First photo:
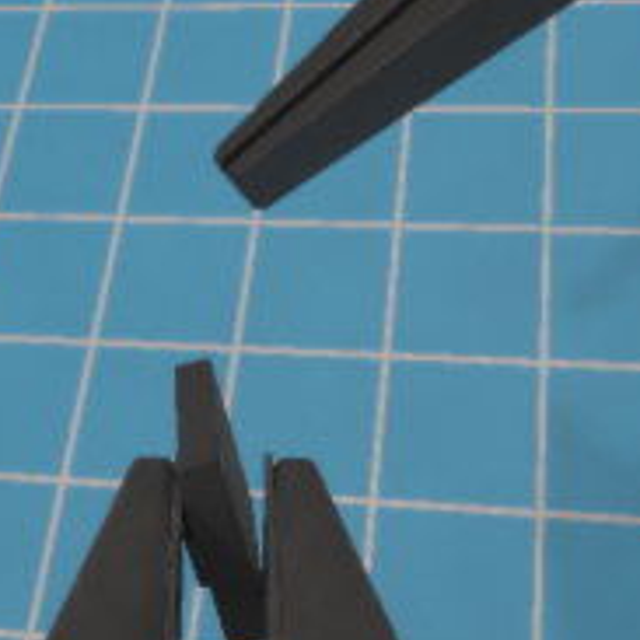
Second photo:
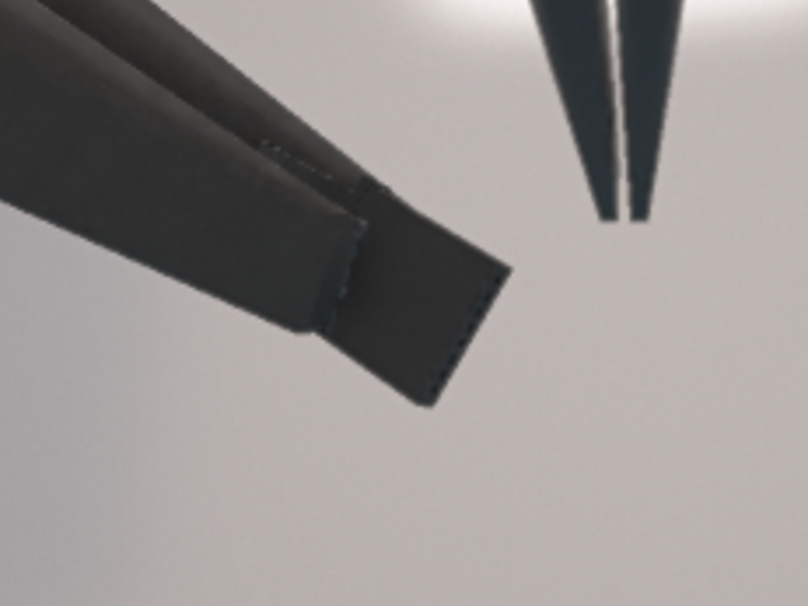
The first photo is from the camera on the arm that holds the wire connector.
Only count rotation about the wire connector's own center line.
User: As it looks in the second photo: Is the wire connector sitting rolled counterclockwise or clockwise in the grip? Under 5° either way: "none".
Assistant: clockwise
